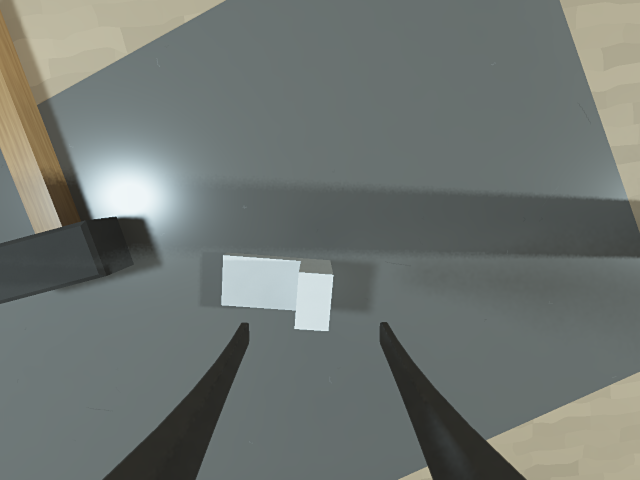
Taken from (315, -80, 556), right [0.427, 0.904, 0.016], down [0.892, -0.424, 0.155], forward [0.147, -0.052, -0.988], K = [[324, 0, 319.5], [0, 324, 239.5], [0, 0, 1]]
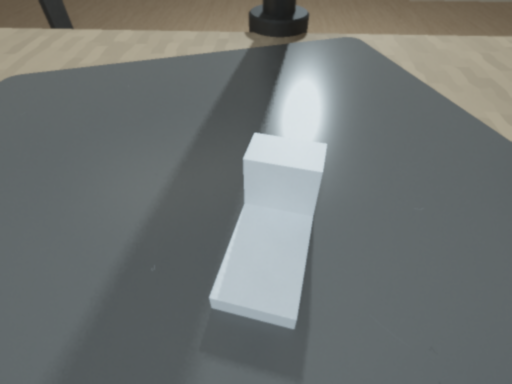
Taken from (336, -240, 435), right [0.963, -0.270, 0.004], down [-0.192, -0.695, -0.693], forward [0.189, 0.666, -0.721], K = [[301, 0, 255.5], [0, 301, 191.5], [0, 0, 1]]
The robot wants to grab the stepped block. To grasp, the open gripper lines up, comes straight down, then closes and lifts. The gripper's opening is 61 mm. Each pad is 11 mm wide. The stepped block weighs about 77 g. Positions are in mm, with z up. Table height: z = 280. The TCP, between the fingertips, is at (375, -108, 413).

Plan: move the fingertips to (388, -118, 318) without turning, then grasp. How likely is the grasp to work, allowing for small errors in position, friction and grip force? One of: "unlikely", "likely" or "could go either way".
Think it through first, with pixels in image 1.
Open fingertips: (270, 297) and (350, 297)
Their height above the table: 38 mm
Way in: clear.
The fingers overlap it by 11 mm from their tips.
Width at the pads: 25 mm
Once gripped, the pads press on it head-on.
Weight: about 77 g
Center of mass: (293, 287), 16 mm horizontally from the middle of where it's gripped
The pads can hold that.
Answer: likely

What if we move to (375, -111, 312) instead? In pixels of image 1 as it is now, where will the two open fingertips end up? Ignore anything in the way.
(272, 276) and (351, 276)

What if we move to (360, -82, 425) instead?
(283, 289) and (428, 288)

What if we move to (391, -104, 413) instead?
(273, 357) and (401, 357)

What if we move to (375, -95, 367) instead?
(284, 289) and (384, 289)

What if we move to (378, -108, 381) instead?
(263, 312) and (370, 312)

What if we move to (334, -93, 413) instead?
(238, 239) and (374, 239)

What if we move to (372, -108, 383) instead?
(257, 303) and (366, 303)

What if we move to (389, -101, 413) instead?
(276, 351) and (405, 350)
